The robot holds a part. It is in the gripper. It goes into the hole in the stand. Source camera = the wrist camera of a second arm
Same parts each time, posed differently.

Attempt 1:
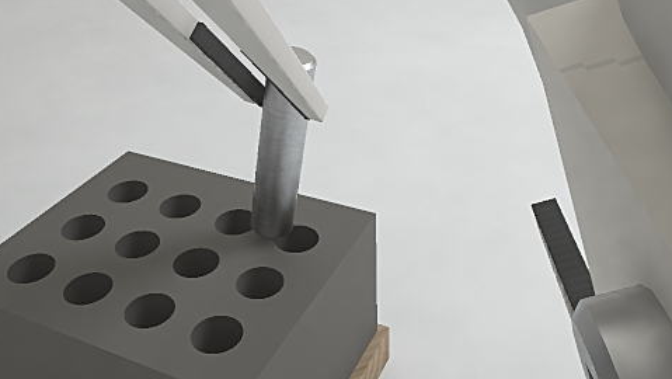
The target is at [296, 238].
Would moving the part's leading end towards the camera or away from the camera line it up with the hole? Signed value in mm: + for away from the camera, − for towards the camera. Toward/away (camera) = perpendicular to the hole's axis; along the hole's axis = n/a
-5
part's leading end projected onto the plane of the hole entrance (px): [271, 231]
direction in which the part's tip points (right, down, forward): [-0.13, 0.86, 0.48]

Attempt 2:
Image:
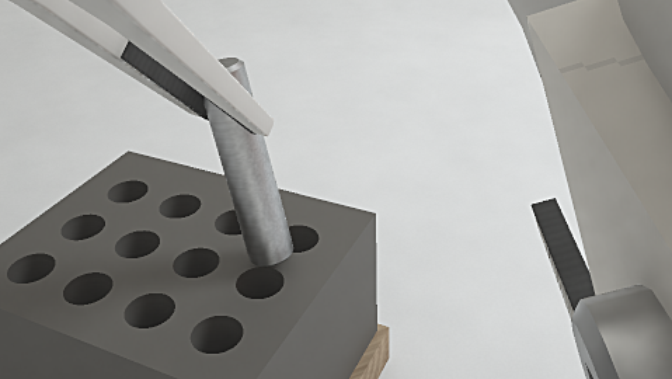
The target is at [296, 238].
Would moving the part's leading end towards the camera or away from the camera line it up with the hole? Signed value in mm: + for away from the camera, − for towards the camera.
9
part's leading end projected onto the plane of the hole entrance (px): [272, 261]
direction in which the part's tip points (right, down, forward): [0.22, 0.92, 0.32]

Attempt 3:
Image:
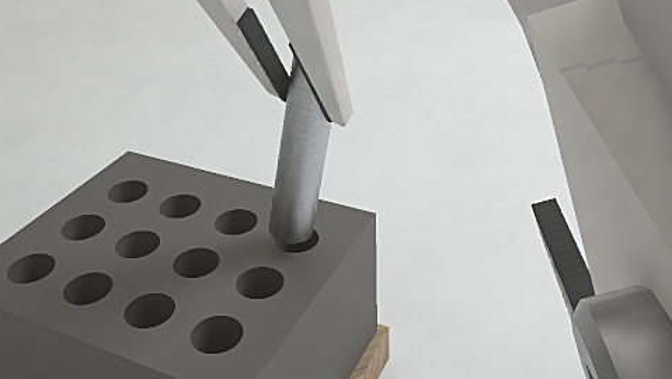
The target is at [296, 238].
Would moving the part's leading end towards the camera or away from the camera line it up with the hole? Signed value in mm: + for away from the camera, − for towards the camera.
2
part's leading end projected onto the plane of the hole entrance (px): [290, 243]
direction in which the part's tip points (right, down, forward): [-0.15, 0.88, 0.45]

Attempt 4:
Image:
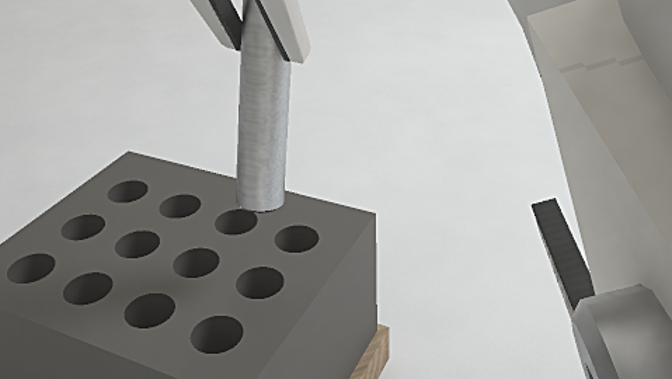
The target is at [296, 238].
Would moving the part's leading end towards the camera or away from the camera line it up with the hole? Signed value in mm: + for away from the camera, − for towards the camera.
12
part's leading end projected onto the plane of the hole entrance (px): [265, 269]
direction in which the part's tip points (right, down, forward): [-0.07, 0.96, 0.28]

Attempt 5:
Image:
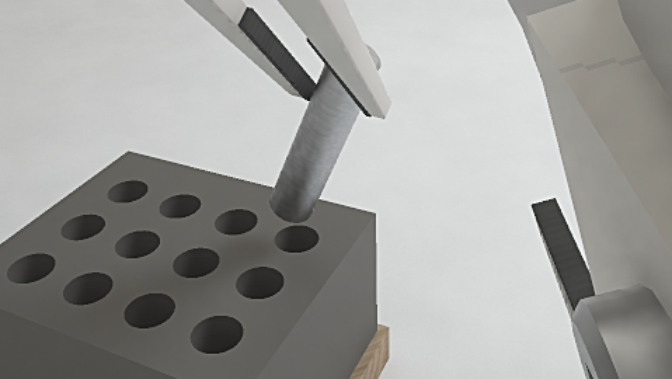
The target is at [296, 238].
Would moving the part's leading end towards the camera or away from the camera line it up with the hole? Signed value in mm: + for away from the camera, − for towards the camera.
1
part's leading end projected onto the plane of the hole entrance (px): [292, 241]
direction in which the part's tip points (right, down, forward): [-0.31, 0.74, 0.59]
